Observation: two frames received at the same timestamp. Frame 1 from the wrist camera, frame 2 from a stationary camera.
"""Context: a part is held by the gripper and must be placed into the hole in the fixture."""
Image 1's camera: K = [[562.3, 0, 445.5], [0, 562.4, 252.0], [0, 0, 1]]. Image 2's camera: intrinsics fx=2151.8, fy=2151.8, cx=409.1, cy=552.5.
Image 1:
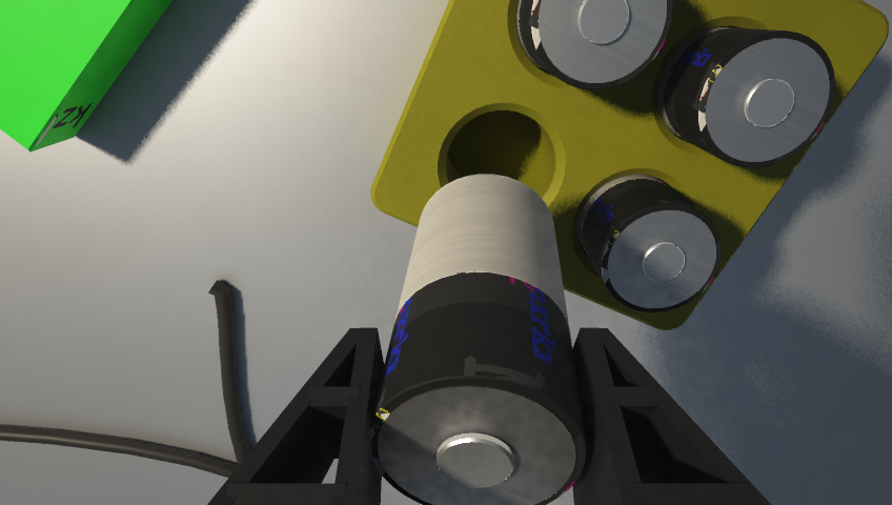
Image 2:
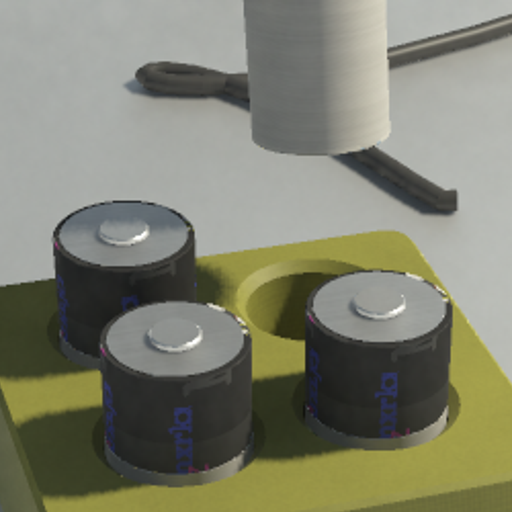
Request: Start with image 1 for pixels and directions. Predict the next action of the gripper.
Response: Tilt the part's rear end 7° right and 9° towards the camera, pivoting on its tip. Move the part 6.7 mm right and 3.1 mm towards the camera. Then guide it straight in.
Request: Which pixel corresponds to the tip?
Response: (485, 234)
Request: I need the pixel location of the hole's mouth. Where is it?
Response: (501, 168)
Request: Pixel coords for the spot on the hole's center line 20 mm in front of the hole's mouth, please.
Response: (510, 192)
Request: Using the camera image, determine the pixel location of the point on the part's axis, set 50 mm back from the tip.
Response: (475, 456)
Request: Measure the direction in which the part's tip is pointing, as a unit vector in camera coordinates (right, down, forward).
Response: [0.08, -0.55, 0.83]
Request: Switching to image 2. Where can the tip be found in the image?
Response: (321, 136)
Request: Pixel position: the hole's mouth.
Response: (314, 299)
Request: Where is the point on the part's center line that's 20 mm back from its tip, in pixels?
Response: (315, 30)
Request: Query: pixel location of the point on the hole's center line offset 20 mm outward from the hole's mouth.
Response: (315, 208)
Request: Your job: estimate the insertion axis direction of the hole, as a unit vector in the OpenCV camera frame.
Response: [-0.04, 0.78, 0.62]
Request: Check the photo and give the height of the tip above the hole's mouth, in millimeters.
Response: 31.1 mm
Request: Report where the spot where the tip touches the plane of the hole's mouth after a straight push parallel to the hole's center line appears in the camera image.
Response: (319, 279)
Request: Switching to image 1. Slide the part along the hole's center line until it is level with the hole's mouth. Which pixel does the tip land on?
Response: (477, 187)
